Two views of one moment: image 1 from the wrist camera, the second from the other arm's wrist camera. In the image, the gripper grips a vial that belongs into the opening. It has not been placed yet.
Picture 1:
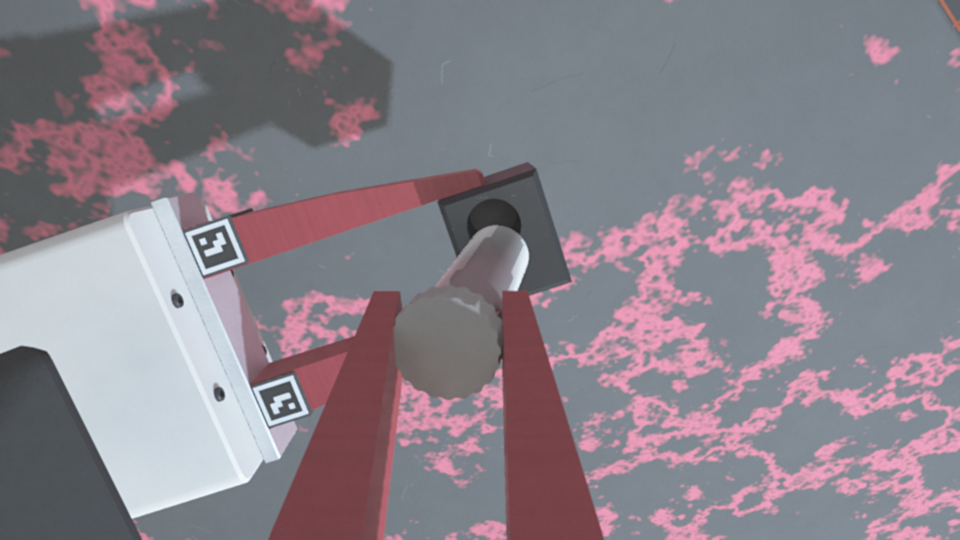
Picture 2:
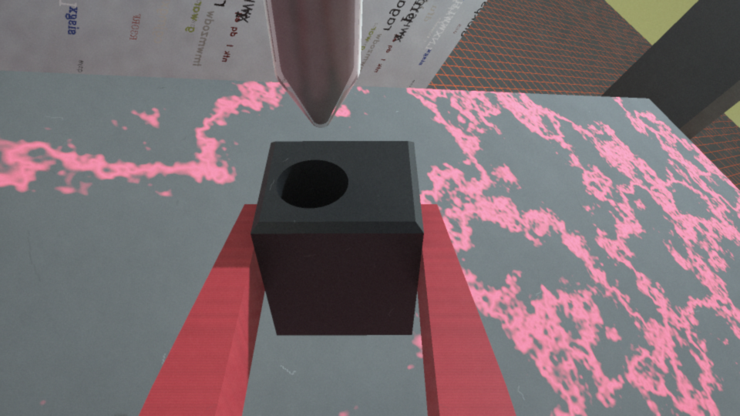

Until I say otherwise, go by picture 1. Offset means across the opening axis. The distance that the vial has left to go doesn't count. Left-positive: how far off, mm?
-3.5 mm
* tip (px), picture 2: (320, 120)
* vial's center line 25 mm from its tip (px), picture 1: (491, 265)
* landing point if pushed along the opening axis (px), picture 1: (504, 232)
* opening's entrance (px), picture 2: (312, 182)
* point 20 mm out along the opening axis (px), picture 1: (494, 235)
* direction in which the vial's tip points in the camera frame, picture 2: [-0.04, 0.55, 0.84]
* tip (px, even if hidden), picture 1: (506, 240)
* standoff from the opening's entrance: 0.0167 m
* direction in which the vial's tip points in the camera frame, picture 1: [0.19, -0.31, 0.93]
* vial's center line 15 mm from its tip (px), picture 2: (317, 69)
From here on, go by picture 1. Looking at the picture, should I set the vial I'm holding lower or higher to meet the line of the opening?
higher
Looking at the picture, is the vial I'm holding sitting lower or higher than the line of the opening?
lower
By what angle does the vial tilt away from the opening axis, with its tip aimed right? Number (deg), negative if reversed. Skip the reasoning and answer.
+10
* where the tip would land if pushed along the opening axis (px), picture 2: (325, 175)
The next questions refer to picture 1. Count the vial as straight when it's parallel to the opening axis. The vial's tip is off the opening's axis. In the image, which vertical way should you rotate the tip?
Down
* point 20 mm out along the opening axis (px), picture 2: (304, 115)
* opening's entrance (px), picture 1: (493, 226)
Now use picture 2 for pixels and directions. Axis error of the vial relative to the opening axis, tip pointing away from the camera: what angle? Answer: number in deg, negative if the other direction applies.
+12
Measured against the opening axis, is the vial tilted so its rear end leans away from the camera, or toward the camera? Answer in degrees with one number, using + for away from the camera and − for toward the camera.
-12
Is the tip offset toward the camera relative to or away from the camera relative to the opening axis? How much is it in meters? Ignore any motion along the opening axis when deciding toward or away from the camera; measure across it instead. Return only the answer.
0.0022 m away
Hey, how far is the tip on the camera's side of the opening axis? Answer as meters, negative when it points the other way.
-0.0022
